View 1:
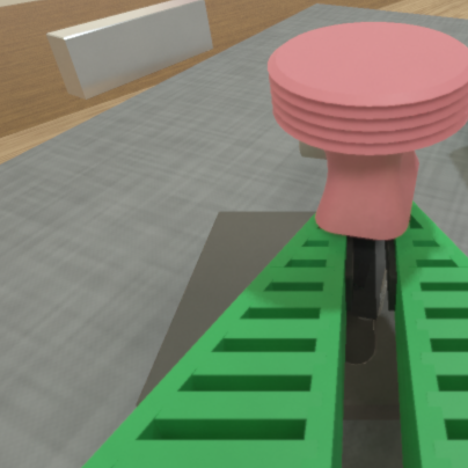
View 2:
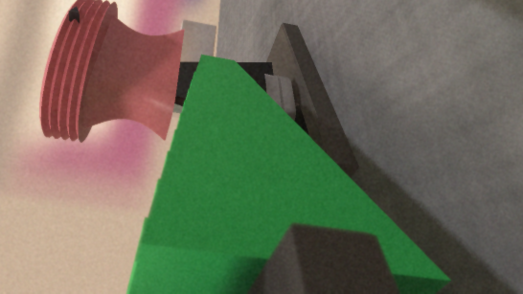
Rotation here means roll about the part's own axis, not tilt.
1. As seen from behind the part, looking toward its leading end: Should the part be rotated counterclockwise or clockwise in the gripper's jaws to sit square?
counterclockwise

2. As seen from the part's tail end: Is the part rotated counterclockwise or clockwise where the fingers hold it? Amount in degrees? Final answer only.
clockwise, 12°

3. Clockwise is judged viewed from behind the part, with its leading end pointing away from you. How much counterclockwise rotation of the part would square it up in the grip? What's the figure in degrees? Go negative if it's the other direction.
12

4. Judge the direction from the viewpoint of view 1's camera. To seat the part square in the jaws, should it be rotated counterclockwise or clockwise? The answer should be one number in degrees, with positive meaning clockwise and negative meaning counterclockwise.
-12
